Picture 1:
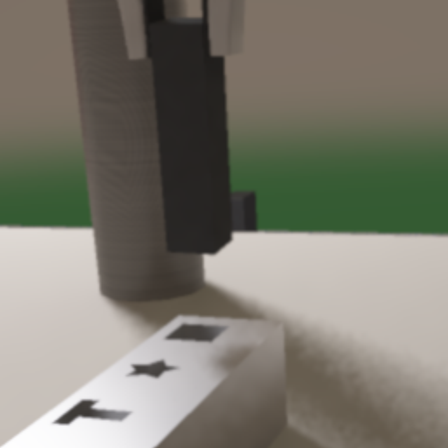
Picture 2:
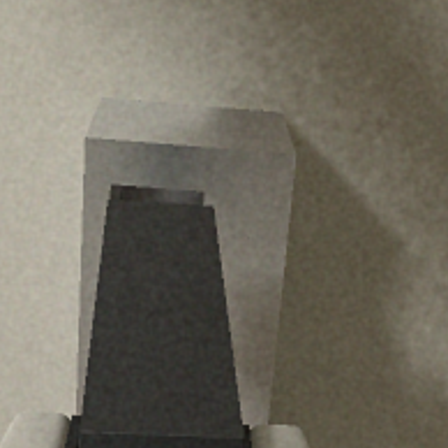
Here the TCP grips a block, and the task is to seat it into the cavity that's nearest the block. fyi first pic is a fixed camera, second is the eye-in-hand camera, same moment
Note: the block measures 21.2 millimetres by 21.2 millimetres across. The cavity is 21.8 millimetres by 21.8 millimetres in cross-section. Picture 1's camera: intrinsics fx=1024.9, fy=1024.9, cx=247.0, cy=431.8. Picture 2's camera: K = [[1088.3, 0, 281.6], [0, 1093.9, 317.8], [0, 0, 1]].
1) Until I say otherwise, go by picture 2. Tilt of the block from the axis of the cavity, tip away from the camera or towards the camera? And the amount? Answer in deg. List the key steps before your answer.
If it were straight, the block would be seen about 19° from end-on
It's seen about 22° from end-on
Its tail end leans 22 - 19 = 3° away from the camera, so its tip points towards the camera
Answer: Towards, 3°

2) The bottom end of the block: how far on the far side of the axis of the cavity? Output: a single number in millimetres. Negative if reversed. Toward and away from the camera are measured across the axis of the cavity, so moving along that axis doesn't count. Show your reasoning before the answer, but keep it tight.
Picture 2: tip at (158, 251), cavity at (155, 232)
Picture 1: tip at (200, 246), cavity at (196, 332)
Let g be the gap along the axis, d the offset away from picture 2's camera, and s the offset to the right in picture 2
s ≈ 1.1 mm
In picture 2 it looks 3.7 mm out along the axis: 0.31 g + 0.95 d - 0.01 s = 3.7
In picture 1 it looks 35.4 mm out along the axis: 0.95 g - 0.27 d - 0.13 s = 35.4
Solving: g = 35.3 mm, d = -7.6 mm
Answer: -7.6

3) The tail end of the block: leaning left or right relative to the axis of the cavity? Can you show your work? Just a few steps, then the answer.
Tip at (158, 251)
50 mm back along its center line: (158, 368)
If it were straight, that would be at (148, 350)
The difference has a component of 12.0 px right
At about 6.18 px/mm, that's 12.0 / 6.18 = 1.9 mm
Its tail end leans asin(1.9 / 50) = 2° that way, so its tip points left
Answer: Right
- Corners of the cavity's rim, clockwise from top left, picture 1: (162, 339), (182, 323), (229, 326), (211, 342)
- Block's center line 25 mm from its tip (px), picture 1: (196, 185)
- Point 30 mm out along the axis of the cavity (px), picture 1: (191, 262)
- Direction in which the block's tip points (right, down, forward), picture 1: [0.04, 0.89, 0.46]
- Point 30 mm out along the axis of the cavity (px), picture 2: (150, 276)
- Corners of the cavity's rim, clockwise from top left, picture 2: (110, 184), (204, 191), (198, 279), (106, 273)
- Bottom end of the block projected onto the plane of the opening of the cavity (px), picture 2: (163, 203)
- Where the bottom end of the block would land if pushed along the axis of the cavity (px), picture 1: (206, 327)

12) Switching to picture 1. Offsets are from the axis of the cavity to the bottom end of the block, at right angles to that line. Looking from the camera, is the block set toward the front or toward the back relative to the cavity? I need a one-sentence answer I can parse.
It is set toward the back.

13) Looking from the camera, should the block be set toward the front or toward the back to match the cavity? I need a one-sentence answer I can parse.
It should be set toward the front.
